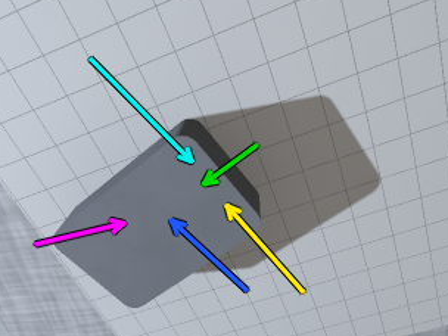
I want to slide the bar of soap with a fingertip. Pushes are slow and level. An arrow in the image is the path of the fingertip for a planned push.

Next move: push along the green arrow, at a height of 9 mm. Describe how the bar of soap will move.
It slides along with almost no turn.
